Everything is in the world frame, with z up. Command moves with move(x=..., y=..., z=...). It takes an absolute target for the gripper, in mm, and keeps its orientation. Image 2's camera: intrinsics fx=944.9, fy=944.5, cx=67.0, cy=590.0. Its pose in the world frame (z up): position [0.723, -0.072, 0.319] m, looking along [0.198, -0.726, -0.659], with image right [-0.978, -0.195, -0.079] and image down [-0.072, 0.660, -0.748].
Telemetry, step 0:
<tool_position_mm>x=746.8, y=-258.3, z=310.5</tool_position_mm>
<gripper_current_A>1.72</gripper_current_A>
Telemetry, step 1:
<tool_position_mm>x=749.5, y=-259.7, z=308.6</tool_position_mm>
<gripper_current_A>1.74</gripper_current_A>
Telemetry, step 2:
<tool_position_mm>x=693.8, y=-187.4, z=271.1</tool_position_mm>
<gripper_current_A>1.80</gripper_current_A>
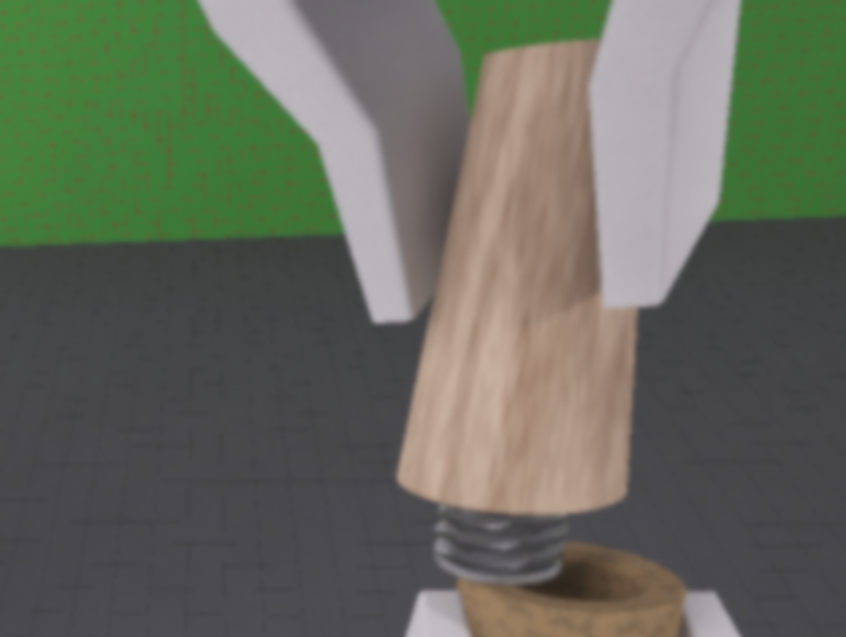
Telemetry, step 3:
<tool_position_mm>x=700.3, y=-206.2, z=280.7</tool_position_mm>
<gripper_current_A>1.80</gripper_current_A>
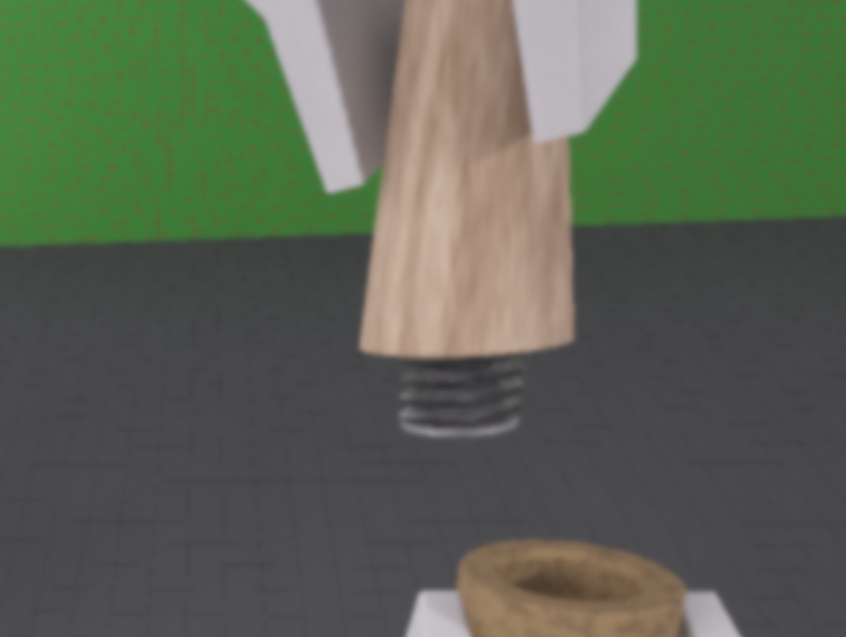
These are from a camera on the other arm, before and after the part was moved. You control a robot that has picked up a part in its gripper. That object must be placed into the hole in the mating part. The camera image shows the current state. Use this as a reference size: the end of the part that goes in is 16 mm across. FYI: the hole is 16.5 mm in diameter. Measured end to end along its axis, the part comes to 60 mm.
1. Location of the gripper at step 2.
x=693.8, y=-187.4, z=271.1
